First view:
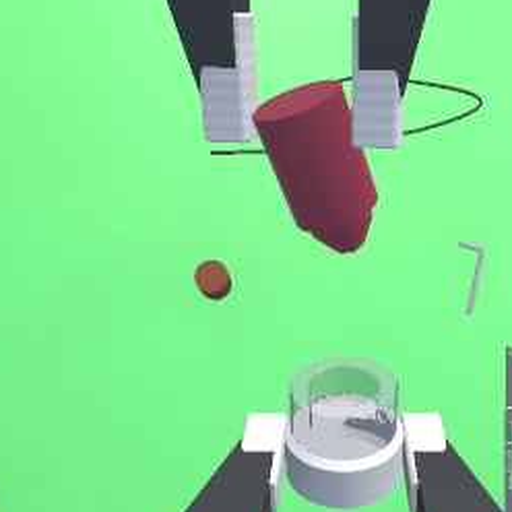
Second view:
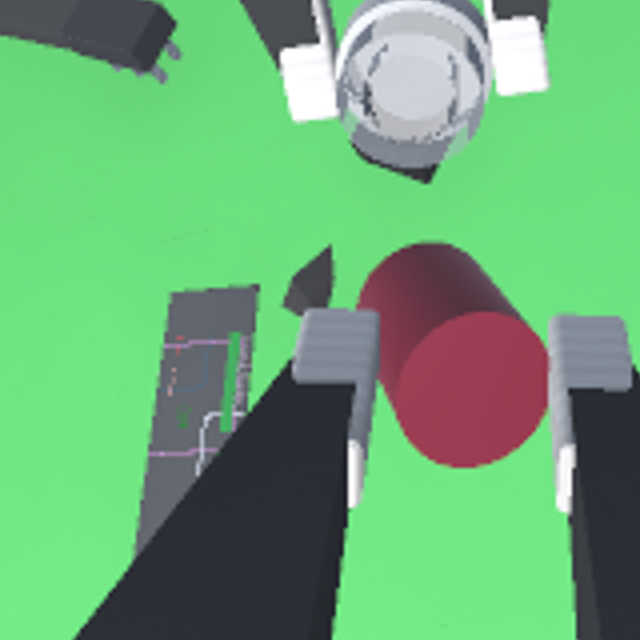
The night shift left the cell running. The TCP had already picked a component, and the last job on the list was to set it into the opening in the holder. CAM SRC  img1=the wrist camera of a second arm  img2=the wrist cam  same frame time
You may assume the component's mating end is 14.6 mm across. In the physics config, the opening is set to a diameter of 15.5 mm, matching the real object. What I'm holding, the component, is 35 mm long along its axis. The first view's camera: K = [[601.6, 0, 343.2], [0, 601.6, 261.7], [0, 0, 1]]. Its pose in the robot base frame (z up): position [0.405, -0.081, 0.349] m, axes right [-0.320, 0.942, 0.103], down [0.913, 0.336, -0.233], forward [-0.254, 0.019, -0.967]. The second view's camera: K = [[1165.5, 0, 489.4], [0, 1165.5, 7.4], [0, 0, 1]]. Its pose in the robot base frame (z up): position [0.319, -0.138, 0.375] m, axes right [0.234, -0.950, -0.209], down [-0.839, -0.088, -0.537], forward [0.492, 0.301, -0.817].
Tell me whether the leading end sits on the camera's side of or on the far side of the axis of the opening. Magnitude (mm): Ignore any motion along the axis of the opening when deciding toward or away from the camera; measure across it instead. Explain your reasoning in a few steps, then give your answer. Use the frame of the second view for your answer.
The second view: leading end at [408, 283], opening at [410, 101]
The first view: leading end at [349, 244], opening at [343, 384]
Let g be the gap along the axis, d the offset away from the second view's camera, and s the offset to the right in the second view
s ≈ 3.4 mm
In the second view it looks 26.3 mm out along the axis: 0.42 g + 0.91 d - 0.02 s = 26.3
In the first view it looks 31.6 mm out along the axis: 0.83 g + 0.54 d + 0.15 s = 31.6
Solving: g = 26.6 mm, d = 16.7 mm
So: Far side, 16.7 mm

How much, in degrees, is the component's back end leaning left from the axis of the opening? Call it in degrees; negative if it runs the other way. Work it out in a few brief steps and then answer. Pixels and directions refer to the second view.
Leading end at [408, 283]
30 mm back along its center line: [464, 371]
If it were straight, that would be at [393, 421]
The difference has a component of 63.6 px right
At about 8.16 px/mm, that's 63.6 / 8.16 = 7.8 mm
Its back end leans asin(7.8 / 30) = 15° that way, so its leading end points left
So: -15

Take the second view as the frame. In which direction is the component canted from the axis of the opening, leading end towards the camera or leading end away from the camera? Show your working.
Leading end at [408, 283]
30 mm back along its center line: [464, 371]
If it were straight, that would be at [393, 421]
The difference has a component of 47.2 px towards the camera
At about 6.77 px/mm, that's 47.2 / 6.77 = 7.0 mm
Its back end leans asin(7.0 / 30) = 13° that way, so its leading end points away from the camera
So: Away

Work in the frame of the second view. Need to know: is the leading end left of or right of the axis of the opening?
Right
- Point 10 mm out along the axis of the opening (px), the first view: [343, 344]
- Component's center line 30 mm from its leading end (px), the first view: [304, 123]
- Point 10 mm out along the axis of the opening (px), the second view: [406, 128]
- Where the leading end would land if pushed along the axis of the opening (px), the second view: [418, 195]
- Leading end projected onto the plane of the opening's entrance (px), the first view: [349, 344]

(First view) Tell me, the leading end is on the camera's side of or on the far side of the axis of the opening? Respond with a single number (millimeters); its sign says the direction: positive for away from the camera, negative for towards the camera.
17.2

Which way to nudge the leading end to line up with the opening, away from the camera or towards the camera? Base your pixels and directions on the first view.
Towards
